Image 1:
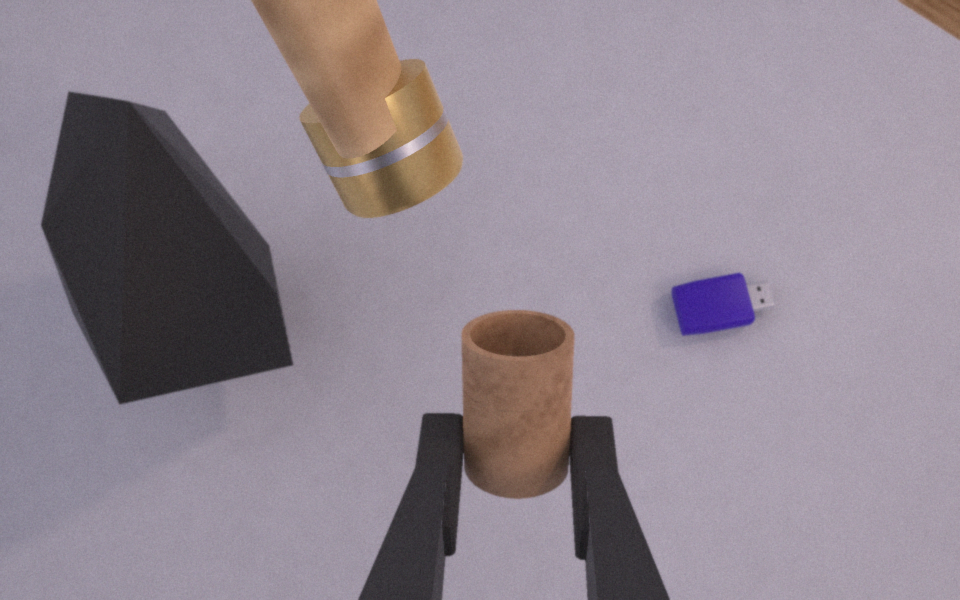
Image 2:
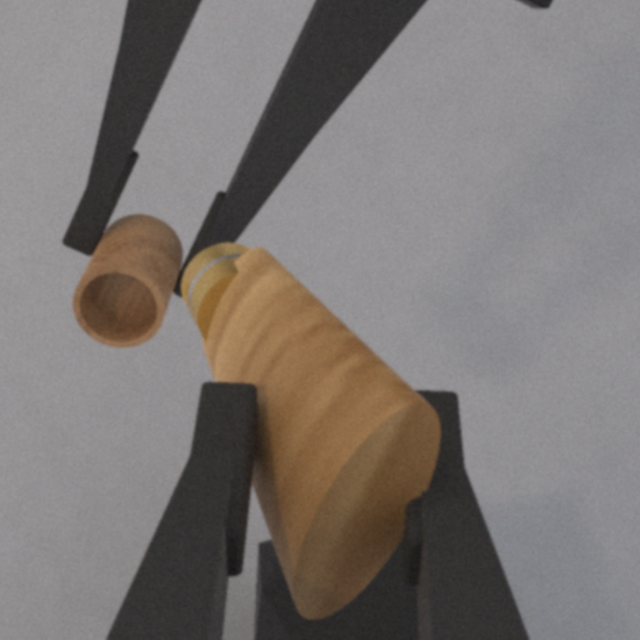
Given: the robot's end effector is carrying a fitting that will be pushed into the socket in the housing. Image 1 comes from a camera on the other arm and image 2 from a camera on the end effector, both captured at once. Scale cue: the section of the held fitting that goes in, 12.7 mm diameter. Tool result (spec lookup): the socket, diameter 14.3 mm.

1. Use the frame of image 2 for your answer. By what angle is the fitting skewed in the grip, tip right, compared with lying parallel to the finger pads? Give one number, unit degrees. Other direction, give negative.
-22
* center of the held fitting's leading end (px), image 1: (405, 184)
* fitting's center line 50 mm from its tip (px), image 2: (348, 486)
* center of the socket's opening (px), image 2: (118, 307)
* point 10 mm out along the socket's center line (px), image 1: (518, 271)
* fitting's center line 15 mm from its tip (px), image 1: (338, 39)
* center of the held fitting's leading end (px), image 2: (222, 280)
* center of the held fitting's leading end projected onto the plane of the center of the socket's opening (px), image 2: (242, 199)
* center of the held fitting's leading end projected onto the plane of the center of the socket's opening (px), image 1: (418, 448)
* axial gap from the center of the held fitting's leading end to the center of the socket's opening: 31 mm
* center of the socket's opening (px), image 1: (517, 333)
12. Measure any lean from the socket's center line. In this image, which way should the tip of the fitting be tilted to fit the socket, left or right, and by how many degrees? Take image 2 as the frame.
Right, 21 degrees
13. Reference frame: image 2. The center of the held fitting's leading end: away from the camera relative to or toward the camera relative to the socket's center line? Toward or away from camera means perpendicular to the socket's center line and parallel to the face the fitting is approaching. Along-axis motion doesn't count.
toward
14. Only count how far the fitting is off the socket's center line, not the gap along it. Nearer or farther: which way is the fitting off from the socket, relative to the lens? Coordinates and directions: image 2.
Nearer
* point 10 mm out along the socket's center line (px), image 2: (107, 334)
